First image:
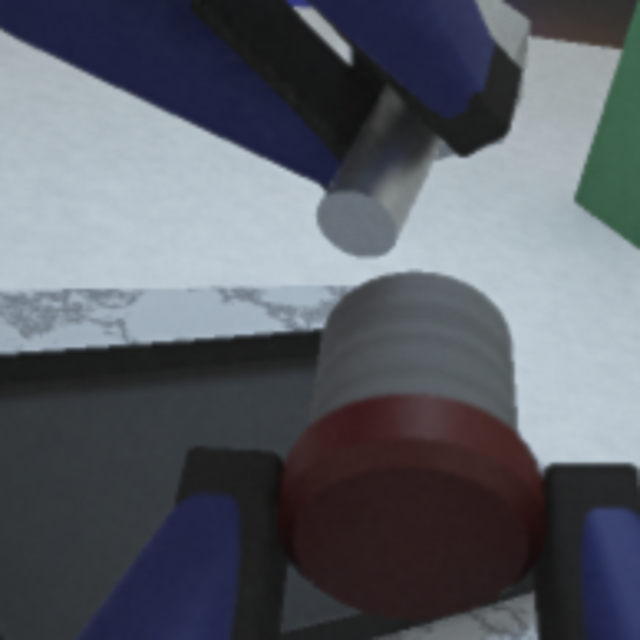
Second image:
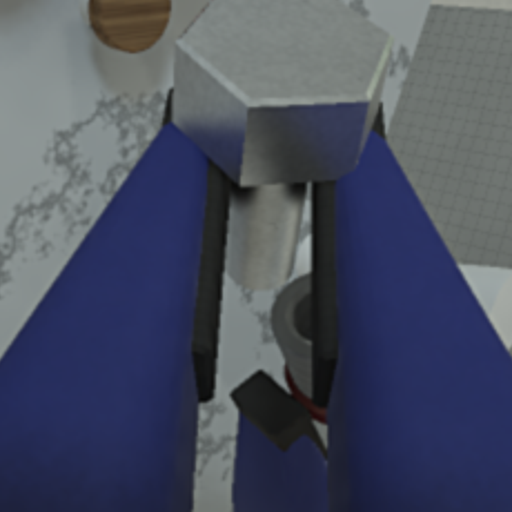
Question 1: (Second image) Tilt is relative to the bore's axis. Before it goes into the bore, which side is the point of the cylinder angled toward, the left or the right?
It's angled toward the left.
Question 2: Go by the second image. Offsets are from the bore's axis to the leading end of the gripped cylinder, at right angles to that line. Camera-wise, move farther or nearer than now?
Farther
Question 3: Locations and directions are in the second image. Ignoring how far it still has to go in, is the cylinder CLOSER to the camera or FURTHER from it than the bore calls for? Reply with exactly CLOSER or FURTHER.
CLOSER
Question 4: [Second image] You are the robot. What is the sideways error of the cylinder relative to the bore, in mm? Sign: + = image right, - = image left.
-6 mm
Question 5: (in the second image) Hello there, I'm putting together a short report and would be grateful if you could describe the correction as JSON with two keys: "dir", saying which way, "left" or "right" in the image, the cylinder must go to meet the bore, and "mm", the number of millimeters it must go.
{"dir": "right", "mm": 6}
